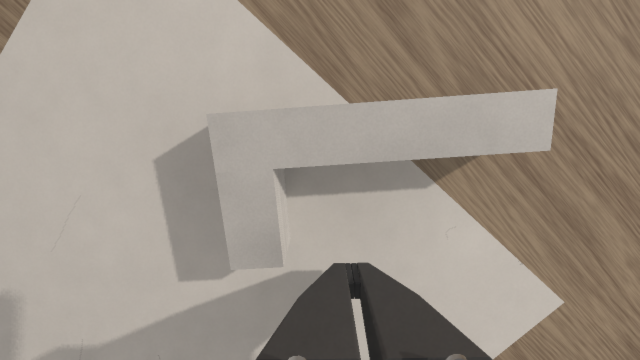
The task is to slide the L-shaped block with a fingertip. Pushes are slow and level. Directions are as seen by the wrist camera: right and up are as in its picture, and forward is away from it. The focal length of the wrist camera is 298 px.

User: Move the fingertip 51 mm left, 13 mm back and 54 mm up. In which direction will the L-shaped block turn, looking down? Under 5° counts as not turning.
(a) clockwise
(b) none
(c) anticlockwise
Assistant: a

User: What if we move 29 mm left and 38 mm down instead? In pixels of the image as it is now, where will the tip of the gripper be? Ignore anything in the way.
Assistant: (284, 359)

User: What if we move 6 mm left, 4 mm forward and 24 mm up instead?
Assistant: (336, 213)

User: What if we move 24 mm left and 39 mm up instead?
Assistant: (295, 178)
